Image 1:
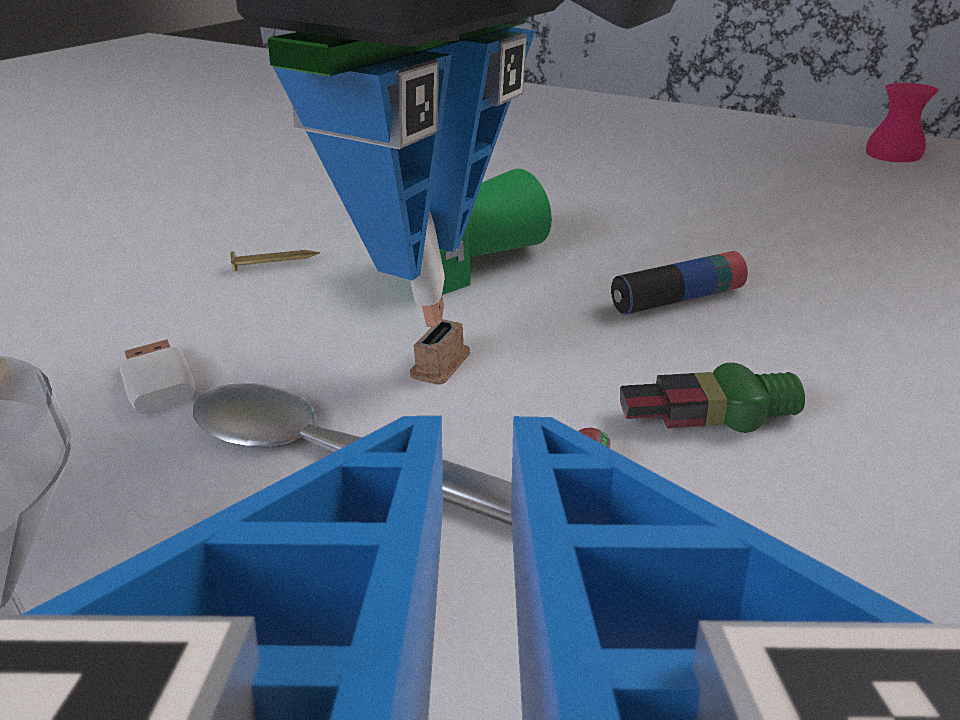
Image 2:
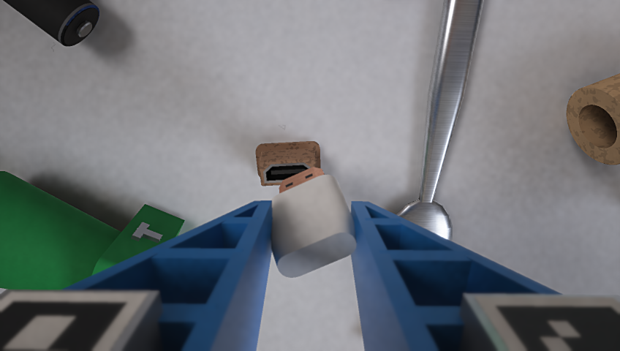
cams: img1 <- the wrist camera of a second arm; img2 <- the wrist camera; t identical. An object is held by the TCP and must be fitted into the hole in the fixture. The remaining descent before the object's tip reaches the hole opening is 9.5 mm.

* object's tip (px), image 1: (435, 314)
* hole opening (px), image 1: (438, 333)
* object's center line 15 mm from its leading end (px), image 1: (426, 272)
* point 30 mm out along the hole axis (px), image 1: (432, 248)
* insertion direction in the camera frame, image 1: [0.04, 0.84, 0.55]
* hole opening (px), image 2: (288, 172)
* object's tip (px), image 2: (300, 179)
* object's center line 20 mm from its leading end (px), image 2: (309, 219)
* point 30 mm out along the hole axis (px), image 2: (286, 221)
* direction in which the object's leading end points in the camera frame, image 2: [-0.13, -0.48, 0.87]
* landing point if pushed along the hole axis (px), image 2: (300, 166)
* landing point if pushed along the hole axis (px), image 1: (437, 340)

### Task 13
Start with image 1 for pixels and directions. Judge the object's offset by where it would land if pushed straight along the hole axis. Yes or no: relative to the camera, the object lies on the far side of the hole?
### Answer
No

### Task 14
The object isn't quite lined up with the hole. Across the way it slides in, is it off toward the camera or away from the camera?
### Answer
toward

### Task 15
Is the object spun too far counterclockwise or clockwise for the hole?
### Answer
Counterclockwise

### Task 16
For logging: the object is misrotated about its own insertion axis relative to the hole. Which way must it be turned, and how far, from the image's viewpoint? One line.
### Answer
clockwise 22 degrees

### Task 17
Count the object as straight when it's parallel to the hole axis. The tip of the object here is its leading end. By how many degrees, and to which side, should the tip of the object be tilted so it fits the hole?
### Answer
7° to the left

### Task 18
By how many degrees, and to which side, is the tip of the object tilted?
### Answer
7° to the right

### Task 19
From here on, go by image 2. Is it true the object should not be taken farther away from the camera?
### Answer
No

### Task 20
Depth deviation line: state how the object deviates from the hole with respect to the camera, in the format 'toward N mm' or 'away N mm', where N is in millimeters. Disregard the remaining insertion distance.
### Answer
toward 2.0 mm
